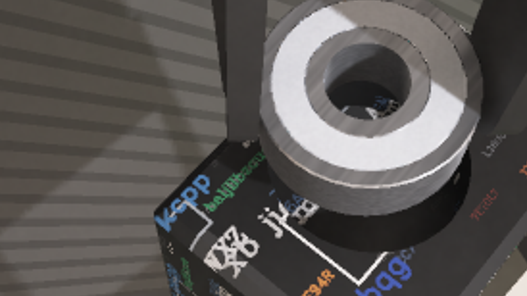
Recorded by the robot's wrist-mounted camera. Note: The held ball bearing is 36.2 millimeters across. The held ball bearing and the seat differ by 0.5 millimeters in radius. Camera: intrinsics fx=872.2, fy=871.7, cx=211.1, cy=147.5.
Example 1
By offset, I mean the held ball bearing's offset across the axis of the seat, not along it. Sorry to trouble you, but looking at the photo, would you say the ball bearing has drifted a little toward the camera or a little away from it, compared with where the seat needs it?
away
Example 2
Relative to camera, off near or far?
Far
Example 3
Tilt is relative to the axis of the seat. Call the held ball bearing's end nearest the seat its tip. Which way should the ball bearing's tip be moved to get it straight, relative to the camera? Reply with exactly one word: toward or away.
toward
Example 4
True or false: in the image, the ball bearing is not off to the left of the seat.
False
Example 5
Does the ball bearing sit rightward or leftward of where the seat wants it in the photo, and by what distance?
Leftward, 3.0 mm
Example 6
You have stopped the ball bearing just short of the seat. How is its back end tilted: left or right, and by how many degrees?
Left, 2.0°
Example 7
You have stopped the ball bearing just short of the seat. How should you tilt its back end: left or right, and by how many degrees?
Right, 2.0°
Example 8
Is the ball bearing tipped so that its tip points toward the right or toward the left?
Its tip points toward the right.
